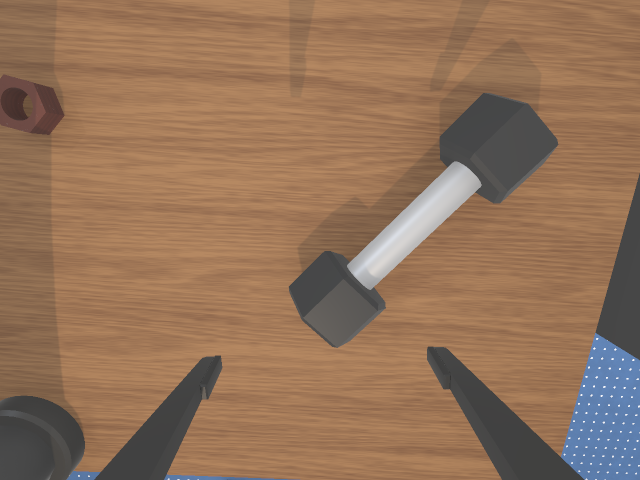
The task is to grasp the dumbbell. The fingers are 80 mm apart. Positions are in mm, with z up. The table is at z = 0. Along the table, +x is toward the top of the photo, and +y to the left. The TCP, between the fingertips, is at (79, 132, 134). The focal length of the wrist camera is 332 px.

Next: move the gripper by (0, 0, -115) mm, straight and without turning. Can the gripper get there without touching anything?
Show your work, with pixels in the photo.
Path of the gripper's tip: (324, 357) to (320, 266)
Height above the table: 134 mm to 19 mm
After 97 mm, a finger hits the dumbbell at (381, 268).
Answer: No.
